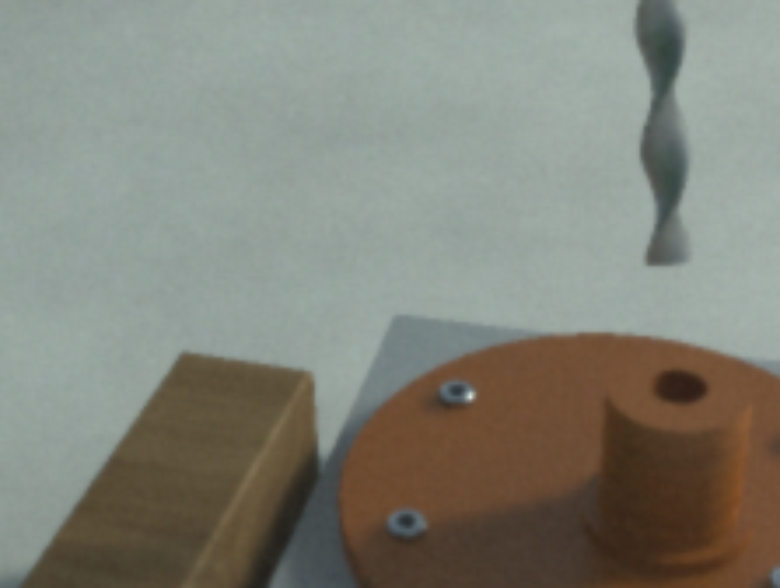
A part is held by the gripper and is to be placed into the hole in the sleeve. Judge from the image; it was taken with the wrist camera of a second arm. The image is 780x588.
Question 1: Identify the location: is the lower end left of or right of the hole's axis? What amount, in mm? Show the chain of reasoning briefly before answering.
Lower end at [668, 261], hole at [678, 386]
Gap along the axis ≈ 13.8 mm
Pushed straight in, it lands at [660, 359]
Its miss has a component of 20.3 px left
Scale that way ≈ 8.6 px/mm
Offset = 20.3 / 8.6 = 2.4 mm
=> Left, 2.4 mm
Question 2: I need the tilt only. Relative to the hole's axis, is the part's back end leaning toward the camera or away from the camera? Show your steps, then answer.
If it were straight, the part would be seen about 58° from end-on
It's seen about 66° from end-on
Its back end leans 66 - 58 = 8° away from the camera, so its lower end points toward the camera
=> Away
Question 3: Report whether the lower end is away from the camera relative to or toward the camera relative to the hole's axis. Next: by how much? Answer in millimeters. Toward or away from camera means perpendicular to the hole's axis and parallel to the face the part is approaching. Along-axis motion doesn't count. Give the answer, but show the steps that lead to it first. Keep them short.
Lower end at [668, 261], hole at [678, 386]
Gap along the axis ≈ 13.8 mm
Pushed straight in, it lands at [660, 359]
Its miss has a component of 25.4 px away from the camera
Scale that way ≈ 4.96 px/mm
Offset = 25.4 / 4.96 = 5.1 mm
=> Away, 5.1 mm
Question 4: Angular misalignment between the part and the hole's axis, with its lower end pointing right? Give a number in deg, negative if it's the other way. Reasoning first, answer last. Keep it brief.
Lower end at [668, 261]
20 mm back along its center line: [663, 92]
If it were straight, that would be at [681, 101]
The difference has a component of 19.9 px left
At about 9.36 px/mm, that's 19.9 / 9.36 = 2.1 mm
Its back end leans asin(2.1 / 20) = 6° that way, so its lower end points right
=> 6
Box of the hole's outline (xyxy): [649, 369, 707, 404]
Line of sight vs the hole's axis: 54°
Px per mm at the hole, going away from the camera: 5.1
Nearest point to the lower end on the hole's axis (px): [687, 286]
